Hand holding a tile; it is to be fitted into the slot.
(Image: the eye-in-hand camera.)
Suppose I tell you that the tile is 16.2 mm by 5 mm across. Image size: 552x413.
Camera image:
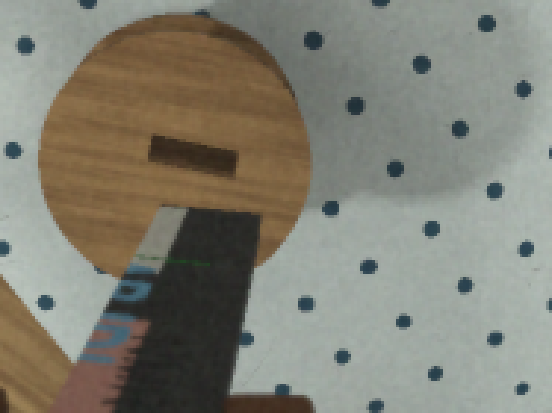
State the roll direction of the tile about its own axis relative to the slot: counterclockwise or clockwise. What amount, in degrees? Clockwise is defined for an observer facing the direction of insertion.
8° counterclockwise
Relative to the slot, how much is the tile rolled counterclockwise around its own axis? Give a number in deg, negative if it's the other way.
8
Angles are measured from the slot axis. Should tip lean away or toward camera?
toward
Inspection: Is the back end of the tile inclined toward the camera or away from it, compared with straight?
The back end is inclined 3° toward the camera.
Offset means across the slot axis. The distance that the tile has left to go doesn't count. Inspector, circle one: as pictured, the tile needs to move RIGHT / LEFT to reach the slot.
Left
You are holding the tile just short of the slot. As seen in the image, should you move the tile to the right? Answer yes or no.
No
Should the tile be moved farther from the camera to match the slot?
No
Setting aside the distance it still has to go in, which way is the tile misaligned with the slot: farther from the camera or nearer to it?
Farther
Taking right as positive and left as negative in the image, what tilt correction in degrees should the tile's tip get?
-6°
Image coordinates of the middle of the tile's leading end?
(210, 223)
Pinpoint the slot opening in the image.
(193, 156)
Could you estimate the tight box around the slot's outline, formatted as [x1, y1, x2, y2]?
[146, 133, 240, 179]
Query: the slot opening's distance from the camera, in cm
17.2 cm
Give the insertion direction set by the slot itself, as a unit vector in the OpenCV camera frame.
[0.11, -0.42, 0.90]
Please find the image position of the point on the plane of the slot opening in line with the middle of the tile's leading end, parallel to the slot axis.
(211, 179)
